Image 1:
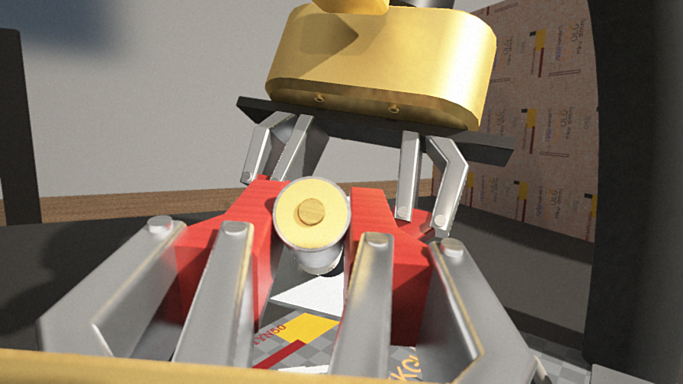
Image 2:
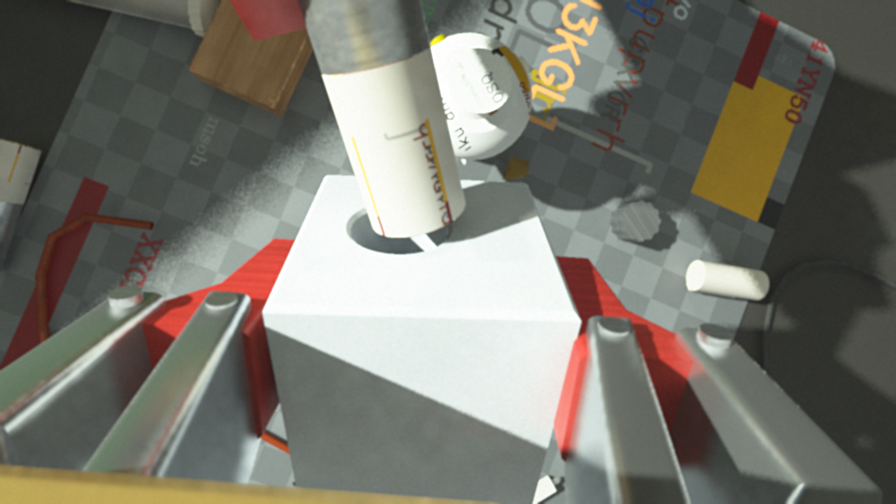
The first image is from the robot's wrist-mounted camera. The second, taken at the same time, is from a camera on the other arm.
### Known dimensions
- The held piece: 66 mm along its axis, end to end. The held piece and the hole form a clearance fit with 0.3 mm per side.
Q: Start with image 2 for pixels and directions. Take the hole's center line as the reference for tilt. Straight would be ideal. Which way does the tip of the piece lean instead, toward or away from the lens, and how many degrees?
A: Toward the lens, 3°
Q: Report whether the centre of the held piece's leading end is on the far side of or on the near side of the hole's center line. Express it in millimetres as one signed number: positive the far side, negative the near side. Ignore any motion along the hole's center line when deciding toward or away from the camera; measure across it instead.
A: 0.4
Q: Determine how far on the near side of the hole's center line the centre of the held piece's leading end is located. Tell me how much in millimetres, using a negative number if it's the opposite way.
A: -0.4
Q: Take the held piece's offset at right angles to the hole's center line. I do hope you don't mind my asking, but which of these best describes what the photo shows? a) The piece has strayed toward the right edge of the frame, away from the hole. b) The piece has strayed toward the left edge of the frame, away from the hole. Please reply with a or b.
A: a
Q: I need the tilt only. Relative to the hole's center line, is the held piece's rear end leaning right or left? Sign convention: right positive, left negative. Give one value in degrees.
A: -15
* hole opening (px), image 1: (328, 253)
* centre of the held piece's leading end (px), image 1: (318, 251)
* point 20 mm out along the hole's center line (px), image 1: (314, 240)
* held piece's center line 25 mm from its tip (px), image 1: (316, 241)
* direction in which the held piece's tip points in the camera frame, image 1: [-0.02, 0.30, 0.95]
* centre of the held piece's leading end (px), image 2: (419, 214)
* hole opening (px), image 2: (399, 225)
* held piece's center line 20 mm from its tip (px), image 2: (391, 112)
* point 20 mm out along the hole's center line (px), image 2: (399, 124)
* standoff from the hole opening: 2.4 mm
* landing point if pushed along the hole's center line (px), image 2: (418, 225)
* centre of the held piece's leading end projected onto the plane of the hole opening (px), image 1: (319, 252)
